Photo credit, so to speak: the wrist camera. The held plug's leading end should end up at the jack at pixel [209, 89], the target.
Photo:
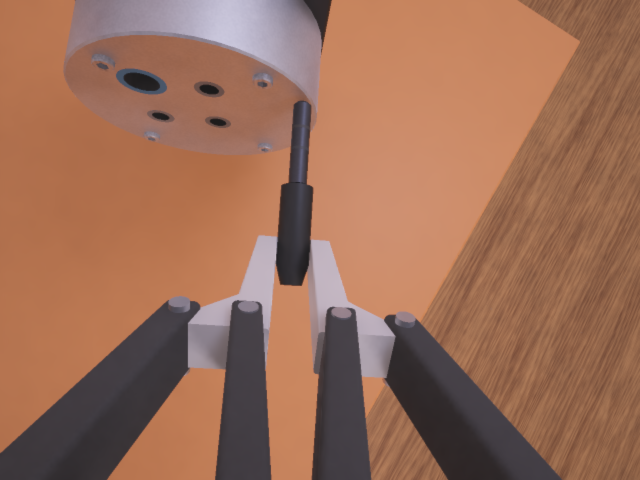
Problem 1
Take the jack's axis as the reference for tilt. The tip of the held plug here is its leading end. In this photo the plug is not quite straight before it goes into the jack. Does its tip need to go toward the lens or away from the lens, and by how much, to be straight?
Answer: Away from the lens, 2.5°
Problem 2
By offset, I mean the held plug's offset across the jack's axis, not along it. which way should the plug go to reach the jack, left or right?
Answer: left
